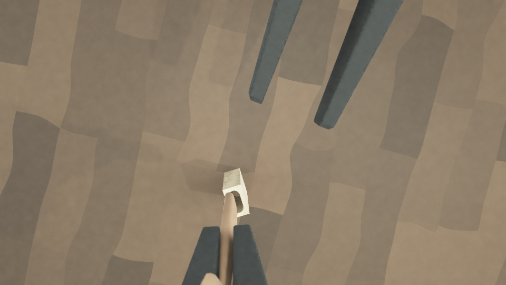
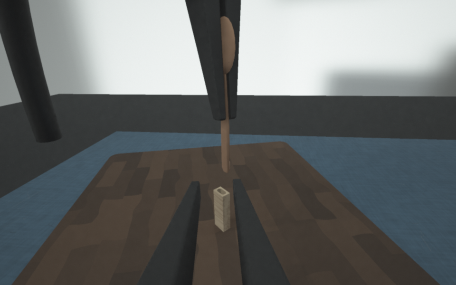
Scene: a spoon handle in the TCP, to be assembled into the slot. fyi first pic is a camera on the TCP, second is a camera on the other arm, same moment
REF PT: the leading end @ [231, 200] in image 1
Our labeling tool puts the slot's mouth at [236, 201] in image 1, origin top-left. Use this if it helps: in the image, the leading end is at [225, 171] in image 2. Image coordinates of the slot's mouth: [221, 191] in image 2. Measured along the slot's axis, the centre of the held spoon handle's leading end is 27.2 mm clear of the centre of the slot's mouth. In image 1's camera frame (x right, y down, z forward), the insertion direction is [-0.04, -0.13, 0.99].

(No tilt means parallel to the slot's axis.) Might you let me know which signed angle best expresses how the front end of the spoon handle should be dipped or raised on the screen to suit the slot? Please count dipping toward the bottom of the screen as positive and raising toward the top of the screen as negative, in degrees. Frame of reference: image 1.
+2°
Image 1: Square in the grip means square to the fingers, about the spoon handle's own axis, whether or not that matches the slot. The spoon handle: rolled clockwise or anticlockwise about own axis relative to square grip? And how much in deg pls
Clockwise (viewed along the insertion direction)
13° anticlockwise
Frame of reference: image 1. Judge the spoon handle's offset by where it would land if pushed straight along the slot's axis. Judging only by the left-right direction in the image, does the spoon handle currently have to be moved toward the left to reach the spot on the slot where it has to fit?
No
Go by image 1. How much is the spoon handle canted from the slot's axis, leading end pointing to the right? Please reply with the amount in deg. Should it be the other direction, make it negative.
1
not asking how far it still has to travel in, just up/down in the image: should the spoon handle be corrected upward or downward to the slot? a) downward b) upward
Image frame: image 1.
a
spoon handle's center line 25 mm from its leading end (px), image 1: [229, 218]
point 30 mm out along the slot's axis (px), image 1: [236, 218]
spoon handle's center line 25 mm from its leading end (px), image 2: [225, 147]
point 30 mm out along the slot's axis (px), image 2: [220, 166]
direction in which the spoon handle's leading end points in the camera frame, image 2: [0.01, 0.94, 0.35]
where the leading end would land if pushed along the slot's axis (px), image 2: [226, 194]
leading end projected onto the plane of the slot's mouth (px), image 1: [231, 187]
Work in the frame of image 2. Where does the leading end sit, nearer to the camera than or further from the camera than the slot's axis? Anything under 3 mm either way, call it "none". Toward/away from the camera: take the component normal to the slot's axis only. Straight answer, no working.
nearer
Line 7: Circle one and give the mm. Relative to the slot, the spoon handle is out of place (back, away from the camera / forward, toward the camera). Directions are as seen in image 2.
Forward, toward the camera, 6 mm
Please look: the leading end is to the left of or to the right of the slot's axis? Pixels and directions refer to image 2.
right
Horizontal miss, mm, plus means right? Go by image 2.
5 mm
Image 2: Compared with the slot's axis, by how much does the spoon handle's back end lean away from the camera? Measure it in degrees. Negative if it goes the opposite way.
2
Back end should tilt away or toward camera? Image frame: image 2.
toward
